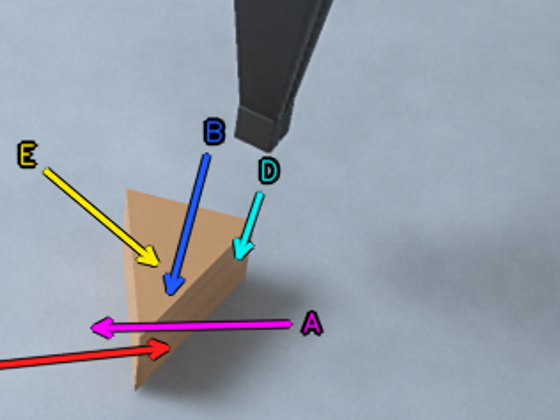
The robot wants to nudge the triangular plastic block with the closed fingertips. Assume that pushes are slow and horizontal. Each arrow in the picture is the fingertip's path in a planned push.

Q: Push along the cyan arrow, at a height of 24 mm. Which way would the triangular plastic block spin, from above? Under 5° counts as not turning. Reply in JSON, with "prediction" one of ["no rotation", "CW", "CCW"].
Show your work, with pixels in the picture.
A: The push goes from (260, 194) to (239, 256).
In the picture, it goes mostly down.
The center of mass is at (170, 275). Projected to the push's height, it's at (173, 255).
The push's line passes right of the center of mass.
Pushing down, right of the center of mass, turns it clockwise.
Answer: {"prediction": "CW"}
